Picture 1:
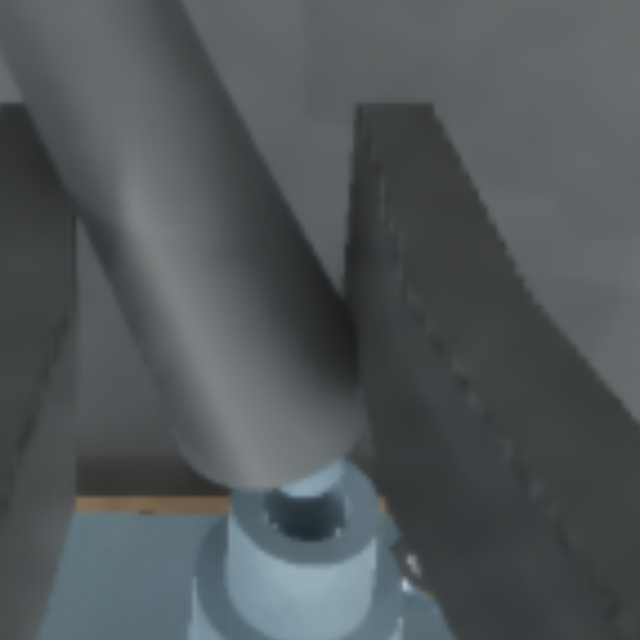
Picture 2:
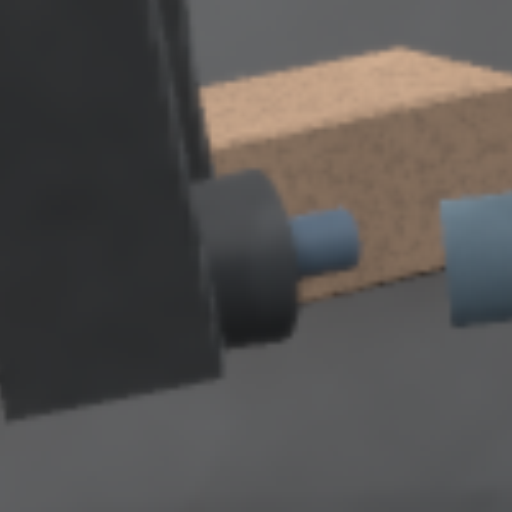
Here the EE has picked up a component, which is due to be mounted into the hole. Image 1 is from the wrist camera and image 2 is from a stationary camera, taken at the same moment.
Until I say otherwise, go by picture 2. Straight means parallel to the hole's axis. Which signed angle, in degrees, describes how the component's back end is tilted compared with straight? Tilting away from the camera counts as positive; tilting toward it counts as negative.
-22°

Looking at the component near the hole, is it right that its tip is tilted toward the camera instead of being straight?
No

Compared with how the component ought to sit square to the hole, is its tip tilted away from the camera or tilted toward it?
Away from the camera

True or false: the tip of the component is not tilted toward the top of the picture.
False

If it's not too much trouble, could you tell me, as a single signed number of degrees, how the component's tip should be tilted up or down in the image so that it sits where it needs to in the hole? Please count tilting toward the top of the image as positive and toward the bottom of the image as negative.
-5°

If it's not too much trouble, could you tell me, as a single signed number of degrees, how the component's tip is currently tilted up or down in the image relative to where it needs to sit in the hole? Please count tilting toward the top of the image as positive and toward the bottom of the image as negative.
+5°

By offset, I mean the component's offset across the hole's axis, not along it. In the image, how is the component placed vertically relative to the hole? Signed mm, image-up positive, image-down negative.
+2.6 mm

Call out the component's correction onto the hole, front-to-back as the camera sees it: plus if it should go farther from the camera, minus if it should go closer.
+1.2 mm

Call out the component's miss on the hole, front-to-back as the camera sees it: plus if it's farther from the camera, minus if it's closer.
-1.2 mm

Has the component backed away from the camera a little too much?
No
